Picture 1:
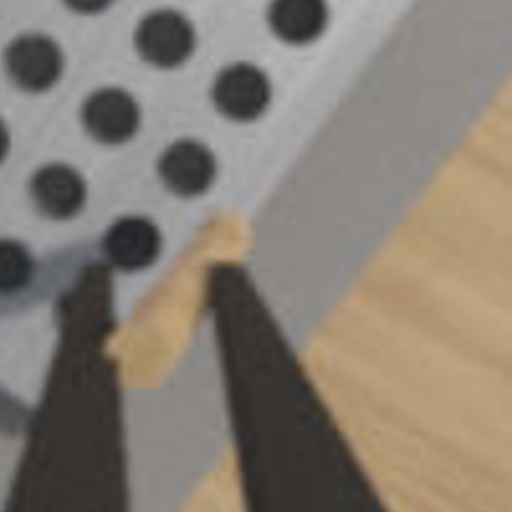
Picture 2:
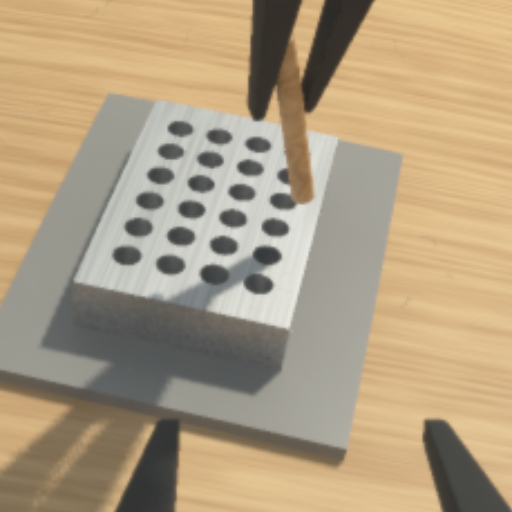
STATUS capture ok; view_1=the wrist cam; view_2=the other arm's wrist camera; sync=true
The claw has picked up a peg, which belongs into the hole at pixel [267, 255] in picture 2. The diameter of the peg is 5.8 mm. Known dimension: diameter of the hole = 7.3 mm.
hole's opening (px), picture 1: (132, 243)
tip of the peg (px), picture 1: (225, 235)
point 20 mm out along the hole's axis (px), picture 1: (140, 287)
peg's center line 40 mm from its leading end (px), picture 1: (158, 330)
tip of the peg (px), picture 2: (303, 195)
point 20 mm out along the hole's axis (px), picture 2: (277, 192)
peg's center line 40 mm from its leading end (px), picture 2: (286, 68)
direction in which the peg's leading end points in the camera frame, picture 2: [0.14, 0.56, 0.82]
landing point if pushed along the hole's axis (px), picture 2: (295, 237)
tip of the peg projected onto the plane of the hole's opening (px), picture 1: (215, 208)

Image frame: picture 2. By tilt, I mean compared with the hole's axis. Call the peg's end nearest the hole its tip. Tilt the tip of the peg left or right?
Left

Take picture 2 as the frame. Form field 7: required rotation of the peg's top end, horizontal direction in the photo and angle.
Right, 13°

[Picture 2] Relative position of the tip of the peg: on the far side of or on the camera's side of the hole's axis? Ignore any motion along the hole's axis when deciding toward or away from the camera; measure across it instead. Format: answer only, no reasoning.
far side

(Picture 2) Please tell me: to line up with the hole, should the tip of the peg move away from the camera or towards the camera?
towards

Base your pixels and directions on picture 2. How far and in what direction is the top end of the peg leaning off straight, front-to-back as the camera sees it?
7° toward the camera

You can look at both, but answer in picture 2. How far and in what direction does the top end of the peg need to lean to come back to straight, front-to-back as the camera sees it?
7° away from the camera

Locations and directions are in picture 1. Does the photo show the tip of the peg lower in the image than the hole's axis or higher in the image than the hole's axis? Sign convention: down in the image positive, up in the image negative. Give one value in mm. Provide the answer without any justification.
-4.3

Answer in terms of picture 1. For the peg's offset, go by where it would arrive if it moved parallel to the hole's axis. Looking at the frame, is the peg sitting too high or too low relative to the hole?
Too high
